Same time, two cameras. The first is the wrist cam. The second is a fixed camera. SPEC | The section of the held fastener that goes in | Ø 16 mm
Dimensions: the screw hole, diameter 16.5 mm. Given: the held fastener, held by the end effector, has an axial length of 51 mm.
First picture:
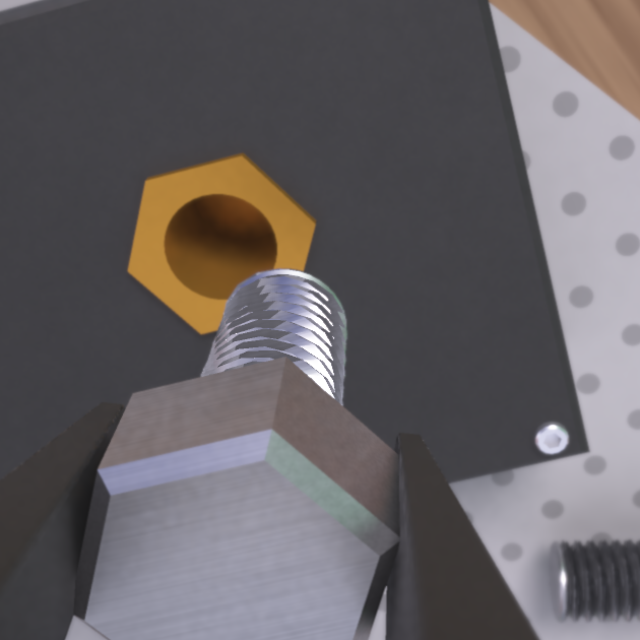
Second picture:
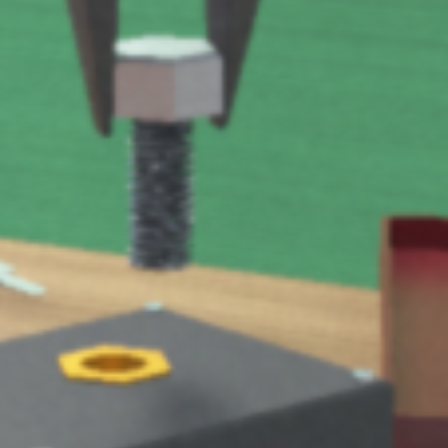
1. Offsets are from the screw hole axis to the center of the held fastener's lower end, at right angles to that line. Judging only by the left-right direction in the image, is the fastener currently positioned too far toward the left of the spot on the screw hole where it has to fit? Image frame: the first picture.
No
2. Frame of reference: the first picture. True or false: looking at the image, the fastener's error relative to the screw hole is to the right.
True
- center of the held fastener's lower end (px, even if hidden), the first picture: (285, 323)
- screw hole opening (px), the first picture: (220, 248)
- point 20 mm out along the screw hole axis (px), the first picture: (198, 303)
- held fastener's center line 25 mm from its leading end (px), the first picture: (264, 424)
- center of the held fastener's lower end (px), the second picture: (160, 264)
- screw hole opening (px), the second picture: (113, 363)
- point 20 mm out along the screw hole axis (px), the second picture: (114, 281)
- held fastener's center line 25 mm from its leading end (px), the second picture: (161, 159)
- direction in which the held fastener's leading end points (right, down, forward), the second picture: [0.00, 0.89, 0.45]
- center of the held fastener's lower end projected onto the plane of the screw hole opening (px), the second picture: (159, 358)
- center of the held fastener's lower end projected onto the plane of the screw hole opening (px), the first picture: (299, 256)
